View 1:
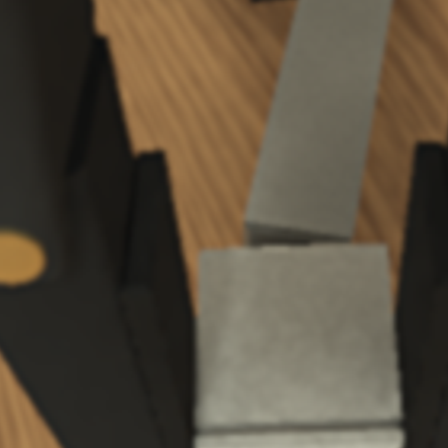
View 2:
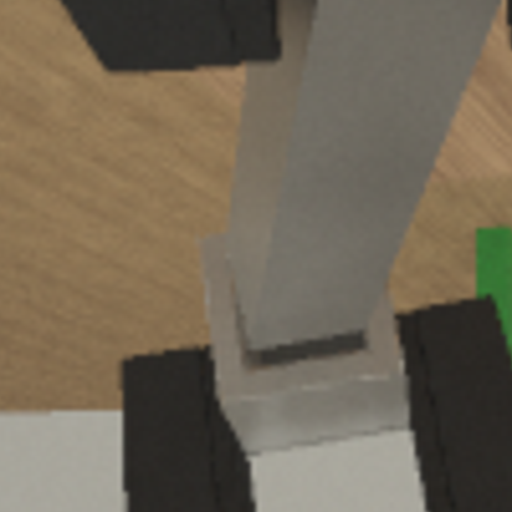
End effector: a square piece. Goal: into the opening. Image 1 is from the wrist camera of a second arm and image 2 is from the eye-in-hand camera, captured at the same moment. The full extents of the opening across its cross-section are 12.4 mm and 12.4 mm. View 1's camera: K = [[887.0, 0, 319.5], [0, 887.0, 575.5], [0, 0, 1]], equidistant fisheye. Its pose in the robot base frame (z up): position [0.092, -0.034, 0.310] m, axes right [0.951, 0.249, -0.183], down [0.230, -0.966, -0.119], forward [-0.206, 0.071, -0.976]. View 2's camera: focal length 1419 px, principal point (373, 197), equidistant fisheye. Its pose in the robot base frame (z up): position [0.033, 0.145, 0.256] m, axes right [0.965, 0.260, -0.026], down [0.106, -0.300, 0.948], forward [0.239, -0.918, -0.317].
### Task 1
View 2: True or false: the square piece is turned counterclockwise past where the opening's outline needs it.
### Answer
True

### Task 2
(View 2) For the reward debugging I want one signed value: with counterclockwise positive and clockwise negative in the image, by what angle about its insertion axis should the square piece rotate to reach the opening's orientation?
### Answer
-4°

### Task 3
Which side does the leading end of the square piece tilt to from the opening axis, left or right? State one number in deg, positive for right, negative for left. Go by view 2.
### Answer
-10

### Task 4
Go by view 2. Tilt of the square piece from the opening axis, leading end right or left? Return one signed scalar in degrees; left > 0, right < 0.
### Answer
+10

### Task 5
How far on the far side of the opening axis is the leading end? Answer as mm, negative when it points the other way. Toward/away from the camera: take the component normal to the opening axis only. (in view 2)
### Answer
0.0
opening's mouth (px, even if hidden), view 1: (294, 292)
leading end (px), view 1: (293, 263)
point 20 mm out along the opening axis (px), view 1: (290, 159)
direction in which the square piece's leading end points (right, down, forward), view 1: [-0.15, 0.97, -0.20]
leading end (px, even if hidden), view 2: (294, 288)
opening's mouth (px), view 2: (298, 302)
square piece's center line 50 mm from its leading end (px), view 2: (357, 40)
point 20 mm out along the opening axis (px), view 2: (277, 227)
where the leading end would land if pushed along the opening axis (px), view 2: (298, 301)
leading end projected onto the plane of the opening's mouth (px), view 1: (294, 292)

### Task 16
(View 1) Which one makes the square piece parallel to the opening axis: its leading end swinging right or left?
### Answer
right

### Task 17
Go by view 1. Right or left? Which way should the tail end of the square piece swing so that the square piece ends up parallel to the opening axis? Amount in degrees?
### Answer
left, 11 degrees
